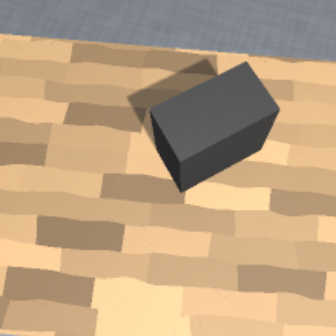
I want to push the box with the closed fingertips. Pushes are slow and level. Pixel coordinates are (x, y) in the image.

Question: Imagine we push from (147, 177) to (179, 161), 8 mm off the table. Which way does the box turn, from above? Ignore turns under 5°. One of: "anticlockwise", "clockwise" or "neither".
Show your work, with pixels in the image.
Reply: In the image, it goes mostly right.
The center of mass is at (211, 131). Projected to the push's height, it's at (209, 146).
The push's line passes through the center of mass.
Pushing right, through the center of mass, slides it with almost no turn.
Answer: neither
